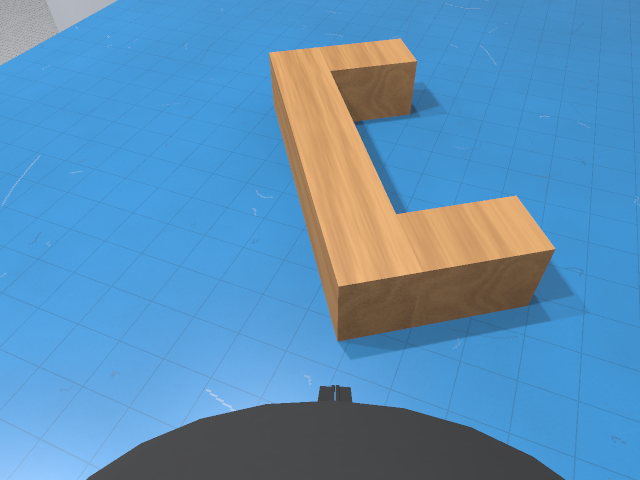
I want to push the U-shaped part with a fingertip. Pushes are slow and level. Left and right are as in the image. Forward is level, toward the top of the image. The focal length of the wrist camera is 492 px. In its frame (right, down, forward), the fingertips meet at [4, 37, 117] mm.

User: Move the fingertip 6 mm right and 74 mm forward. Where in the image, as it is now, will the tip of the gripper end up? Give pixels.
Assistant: [348, 191]

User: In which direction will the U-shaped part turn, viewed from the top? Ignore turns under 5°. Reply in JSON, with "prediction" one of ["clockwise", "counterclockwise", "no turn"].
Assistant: {"prediction": "no turn"}
